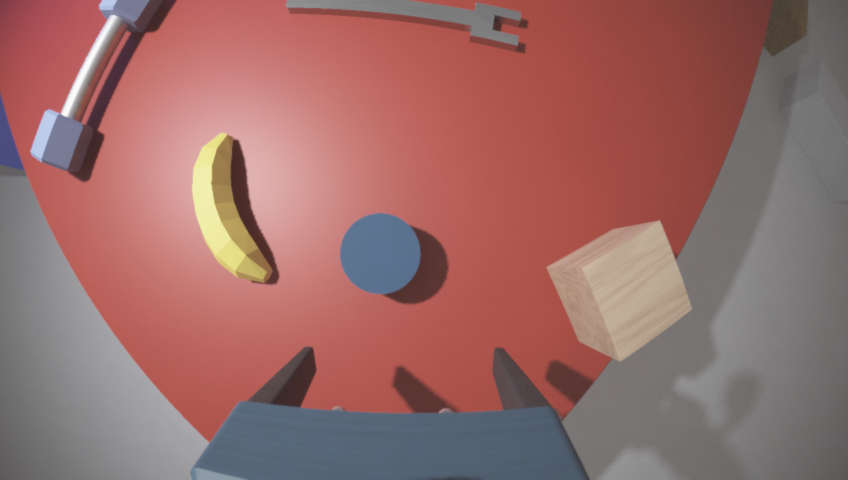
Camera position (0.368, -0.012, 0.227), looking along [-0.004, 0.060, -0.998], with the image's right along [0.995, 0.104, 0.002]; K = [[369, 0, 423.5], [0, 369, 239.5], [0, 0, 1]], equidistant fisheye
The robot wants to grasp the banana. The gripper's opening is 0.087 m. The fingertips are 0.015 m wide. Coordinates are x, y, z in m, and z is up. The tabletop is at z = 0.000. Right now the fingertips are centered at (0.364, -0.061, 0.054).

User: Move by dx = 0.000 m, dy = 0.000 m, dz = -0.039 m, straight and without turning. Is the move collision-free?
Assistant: Yes.

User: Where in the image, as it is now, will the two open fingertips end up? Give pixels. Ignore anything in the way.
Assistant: (333, 342) and (480, 343)
